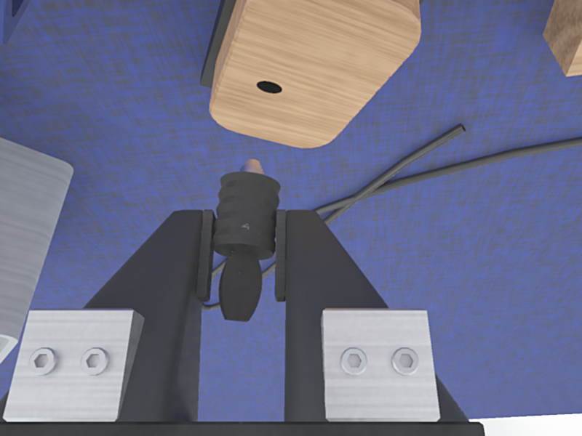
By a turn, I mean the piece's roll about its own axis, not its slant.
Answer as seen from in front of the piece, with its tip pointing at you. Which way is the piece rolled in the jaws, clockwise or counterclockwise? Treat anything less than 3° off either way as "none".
counterclockwise
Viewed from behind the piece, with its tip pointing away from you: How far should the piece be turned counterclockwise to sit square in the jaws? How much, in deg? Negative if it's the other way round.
19.9
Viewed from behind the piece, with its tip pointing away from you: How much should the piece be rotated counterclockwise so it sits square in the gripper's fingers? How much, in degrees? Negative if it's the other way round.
19.9
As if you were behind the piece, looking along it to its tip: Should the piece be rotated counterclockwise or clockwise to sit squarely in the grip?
counterclockwise
